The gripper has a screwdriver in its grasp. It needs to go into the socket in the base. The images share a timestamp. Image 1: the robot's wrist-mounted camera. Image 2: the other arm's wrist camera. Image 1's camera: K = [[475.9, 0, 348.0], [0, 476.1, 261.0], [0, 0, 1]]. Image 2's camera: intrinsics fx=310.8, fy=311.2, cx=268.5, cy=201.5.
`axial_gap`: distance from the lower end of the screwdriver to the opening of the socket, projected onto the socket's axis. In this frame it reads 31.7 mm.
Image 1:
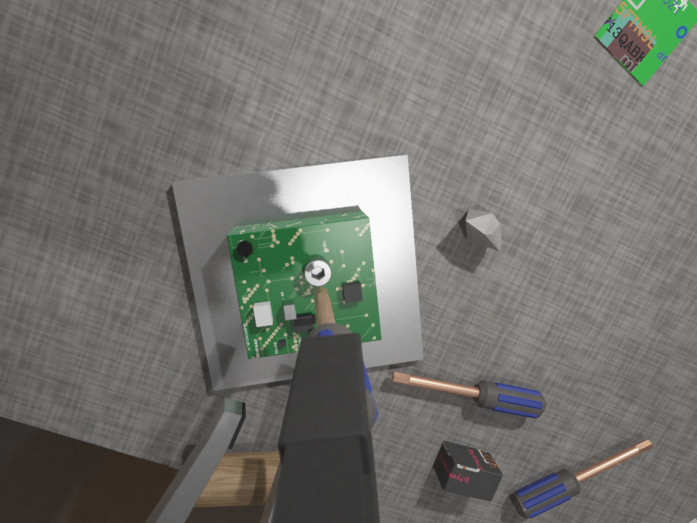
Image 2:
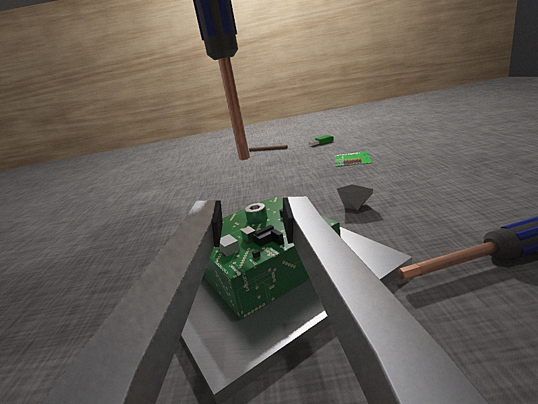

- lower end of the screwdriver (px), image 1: (320, 292)
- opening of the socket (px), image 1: (318, 273)
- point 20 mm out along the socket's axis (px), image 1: (319, 285)
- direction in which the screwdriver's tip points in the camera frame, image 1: [-0.10, -0.23, 0.97]
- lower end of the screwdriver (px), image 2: (244, 159)
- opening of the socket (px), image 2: (254, 207)
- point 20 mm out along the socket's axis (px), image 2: (248, 177)
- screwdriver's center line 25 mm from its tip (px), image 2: (235, 116)
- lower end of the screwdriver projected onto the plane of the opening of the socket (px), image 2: (254, 207)
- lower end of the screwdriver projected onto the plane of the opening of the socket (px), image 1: (317, 273)
